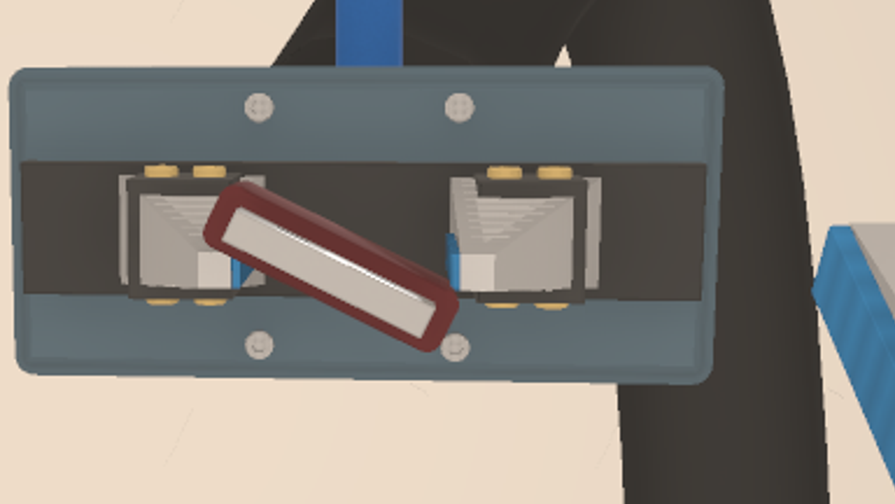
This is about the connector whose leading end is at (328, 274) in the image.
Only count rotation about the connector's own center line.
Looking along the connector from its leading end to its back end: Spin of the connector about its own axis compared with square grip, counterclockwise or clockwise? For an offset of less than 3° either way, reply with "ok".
clockwise

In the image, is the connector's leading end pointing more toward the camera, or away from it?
toward

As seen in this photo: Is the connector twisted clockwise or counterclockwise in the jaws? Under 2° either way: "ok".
clockwise

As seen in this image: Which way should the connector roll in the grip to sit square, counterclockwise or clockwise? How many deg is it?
26° counterclockwise
